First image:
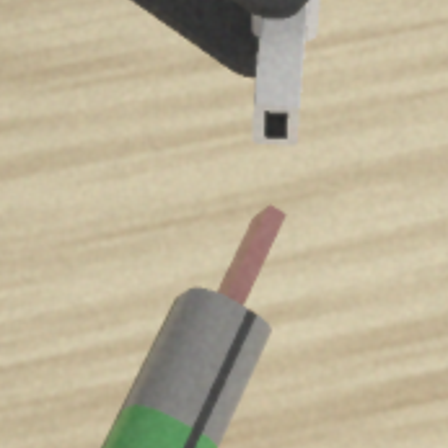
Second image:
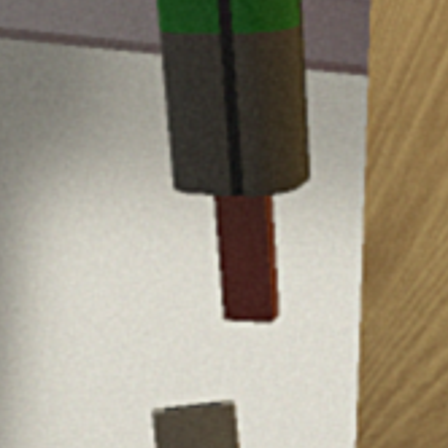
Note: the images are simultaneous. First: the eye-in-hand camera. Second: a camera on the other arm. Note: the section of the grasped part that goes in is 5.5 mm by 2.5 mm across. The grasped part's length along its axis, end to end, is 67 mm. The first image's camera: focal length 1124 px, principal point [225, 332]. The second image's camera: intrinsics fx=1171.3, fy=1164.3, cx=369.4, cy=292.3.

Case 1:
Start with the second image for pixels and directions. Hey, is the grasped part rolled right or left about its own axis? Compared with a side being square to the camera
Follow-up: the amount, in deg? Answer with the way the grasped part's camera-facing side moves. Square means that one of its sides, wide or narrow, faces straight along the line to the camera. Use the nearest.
left, 20 deg
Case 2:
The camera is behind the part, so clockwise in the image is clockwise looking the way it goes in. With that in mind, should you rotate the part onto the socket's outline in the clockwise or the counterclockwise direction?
Rotate it in the counterclockwise direction.
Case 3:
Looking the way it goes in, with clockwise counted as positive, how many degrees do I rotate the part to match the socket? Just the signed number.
-24
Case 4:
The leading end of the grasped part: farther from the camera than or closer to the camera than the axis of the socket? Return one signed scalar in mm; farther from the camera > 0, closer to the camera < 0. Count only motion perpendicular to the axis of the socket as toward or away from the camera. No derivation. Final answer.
+0.3
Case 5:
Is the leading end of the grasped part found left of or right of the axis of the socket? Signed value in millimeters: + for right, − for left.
+7.0
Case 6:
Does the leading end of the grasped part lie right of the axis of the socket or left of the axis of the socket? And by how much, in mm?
right, 7.0 mm
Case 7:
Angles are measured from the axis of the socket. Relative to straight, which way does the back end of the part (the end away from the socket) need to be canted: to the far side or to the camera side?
Far side
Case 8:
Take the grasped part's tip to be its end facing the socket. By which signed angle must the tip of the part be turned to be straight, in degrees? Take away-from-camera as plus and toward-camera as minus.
-18°
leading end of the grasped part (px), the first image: [269, 215]
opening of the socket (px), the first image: [275, 125]
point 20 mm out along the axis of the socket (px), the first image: [263, 272]
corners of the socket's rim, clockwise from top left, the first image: [265, 111], [287, 113], [285, 139], [264, 137]
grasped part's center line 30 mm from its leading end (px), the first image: [169, 427]
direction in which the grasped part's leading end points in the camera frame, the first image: [0.40, -0.85, 0.33]
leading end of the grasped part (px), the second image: [251, 318]
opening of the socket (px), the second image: [193, 406]
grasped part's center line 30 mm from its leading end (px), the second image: [232, 31]
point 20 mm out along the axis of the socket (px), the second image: [172, 217]
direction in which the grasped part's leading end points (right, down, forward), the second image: [0.03, 0.94, 0.34]
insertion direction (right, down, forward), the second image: [0.10, 0.99, 0.03]
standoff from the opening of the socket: 8.6 mm
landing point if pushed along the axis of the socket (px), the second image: [260, 398]
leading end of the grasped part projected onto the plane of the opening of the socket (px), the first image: [274, 156]
